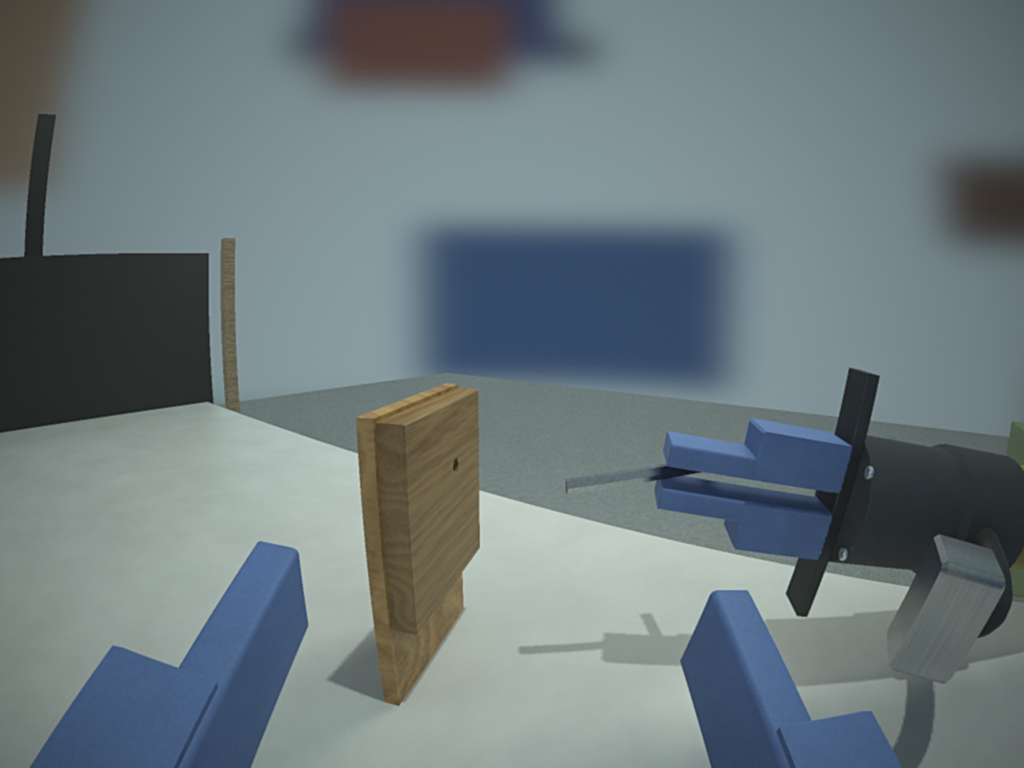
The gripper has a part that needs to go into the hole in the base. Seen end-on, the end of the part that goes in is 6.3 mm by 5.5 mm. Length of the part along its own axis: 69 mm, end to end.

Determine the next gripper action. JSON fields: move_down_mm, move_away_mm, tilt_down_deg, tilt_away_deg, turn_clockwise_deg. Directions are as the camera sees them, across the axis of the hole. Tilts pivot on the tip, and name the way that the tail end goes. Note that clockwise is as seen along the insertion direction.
{"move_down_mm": -4.9, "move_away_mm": -1.7, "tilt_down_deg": 12, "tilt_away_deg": -14, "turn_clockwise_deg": 0}
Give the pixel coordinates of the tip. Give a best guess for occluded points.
[565, 486]
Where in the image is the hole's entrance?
[455, 465]
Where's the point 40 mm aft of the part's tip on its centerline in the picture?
[662, 471]
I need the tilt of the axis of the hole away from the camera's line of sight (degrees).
71 degrees
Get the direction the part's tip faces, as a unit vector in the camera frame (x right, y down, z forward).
[-0.99, 0.13, -0.03]
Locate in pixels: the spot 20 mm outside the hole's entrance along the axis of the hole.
[503, 469]
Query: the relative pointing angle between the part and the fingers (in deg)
21 degrees
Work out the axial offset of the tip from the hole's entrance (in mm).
45.0 mm
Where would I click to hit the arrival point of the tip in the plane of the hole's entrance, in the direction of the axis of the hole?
[456, 477]
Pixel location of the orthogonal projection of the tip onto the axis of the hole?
[565, 474]
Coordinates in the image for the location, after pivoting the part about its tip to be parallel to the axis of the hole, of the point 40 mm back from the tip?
[667, 493]
